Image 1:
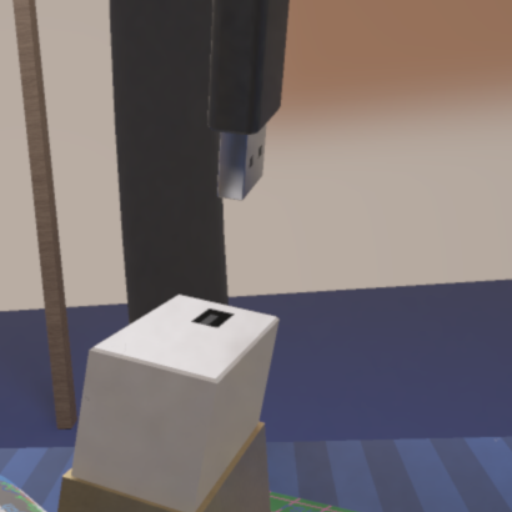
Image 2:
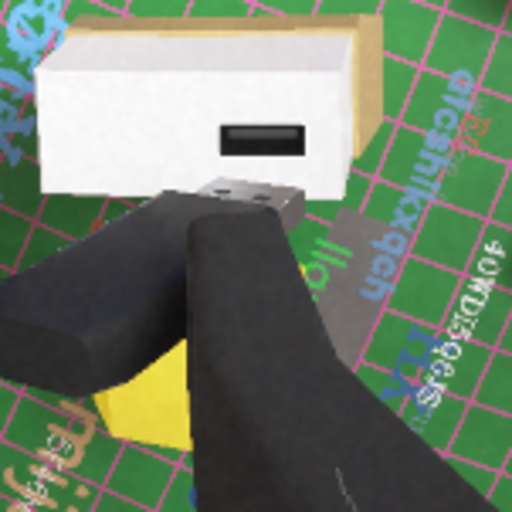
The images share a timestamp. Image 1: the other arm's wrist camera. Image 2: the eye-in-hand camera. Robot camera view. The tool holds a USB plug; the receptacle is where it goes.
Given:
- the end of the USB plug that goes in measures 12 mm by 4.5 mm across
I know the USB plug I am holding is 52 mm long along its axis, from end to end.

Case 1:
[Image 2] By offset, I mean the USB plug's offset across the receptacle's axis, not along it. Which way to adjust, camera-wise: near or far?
Far.
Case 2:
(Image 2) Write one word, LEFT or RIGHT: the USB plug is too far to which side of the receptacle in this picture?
RIGHT
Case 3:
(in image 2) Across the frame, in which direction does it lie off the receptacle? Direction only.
right
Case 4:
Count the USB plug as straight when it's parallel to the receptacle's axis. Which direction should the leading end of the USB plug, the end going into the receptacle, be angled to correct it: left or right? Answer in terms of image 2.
left
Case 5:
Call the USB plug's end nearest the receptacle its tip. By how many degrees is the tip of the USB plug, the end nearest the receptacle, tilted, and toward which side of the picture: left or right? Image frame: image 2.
17° to the right
